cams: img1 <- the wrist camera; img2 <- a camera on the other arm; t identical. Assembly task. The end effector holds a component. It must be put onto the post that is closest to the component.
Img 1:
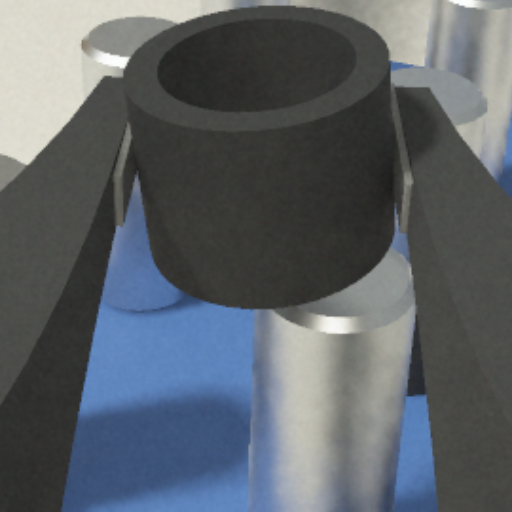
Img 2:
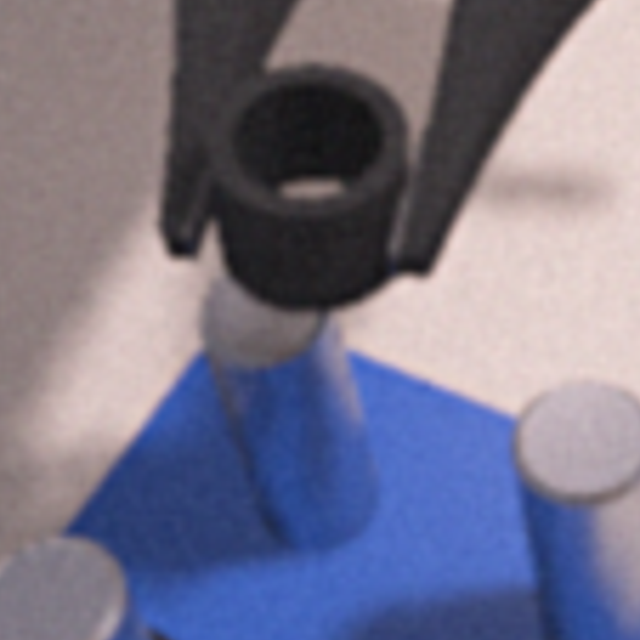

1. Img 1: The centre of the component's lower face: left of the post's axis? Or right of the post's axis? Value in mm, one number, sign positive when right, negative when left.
-7.0
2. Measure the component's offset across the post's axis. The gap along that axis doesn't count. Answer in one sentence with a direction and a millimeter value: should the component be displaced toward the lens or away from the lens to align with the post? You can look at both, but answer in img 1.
It should be displaced 5.2 mm away from the lens.
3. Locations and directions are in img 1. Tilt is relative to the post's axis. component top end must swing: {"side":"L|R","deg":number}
{"side":"R","deg":6}
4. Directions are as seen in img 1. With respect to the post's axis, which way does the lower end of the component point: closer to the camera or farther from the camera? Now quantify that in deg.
farther, 2°
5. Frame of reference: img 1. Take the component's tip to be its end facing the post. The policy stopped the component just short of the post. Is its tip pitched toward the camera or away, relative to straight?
Its tip is pitched away from the camera.
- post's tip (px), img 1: (338, 271)
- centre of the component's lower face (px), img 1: (273, 229)
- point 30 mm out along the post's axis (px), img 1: (357, 17)
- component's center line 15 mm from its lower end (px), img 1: (261, 100)
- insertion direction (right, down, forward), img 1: [-0.07, 0.90, 0.43]
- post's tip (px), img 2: (262, 305)
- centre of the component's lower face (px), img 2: (314, 238)
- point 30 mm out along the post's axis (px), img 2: (217, 153)
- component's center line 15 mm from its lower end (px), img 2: (309, 159)
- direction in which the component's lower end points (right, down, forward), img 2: [-0.01, 0.69, 0.73]
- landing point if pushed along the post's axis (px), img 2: (325, 279)
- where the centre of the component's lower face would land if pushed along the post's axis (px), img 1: (270, 298)
